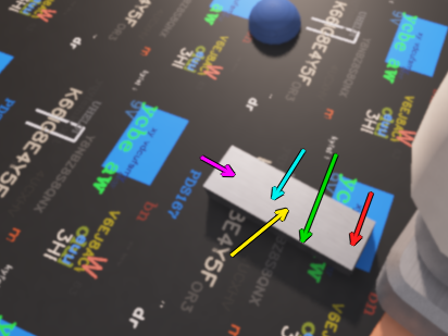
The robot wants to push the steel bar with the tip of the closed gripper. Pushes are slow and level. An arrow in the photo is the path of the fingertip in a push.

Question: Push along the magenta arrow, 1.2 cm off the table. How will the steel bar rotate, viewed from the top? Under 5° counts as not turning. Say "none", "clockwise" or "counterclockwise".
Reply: none
